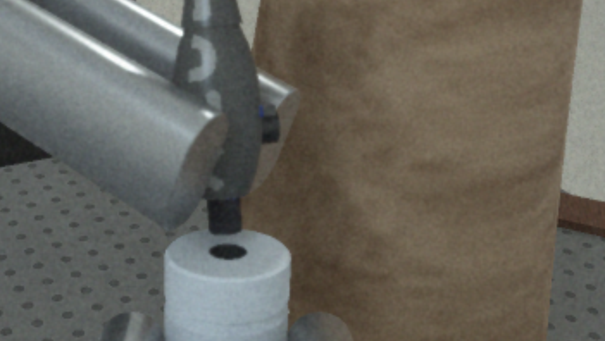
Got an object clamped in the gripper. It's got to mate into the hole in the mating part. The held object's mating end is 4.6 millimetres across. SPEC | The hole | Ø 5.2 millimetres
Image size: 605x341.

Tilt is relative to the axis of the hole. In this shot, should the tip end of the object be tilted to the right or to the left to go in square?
It should be tilted to the left.

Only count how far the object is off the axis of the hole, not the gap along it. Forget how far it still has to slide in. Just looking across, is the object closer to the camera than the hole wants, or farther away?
farther away

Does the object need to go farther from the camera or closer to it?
Closer to the camera, by 2 mm.

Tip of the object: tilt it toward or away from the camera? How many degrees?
Away, 8°
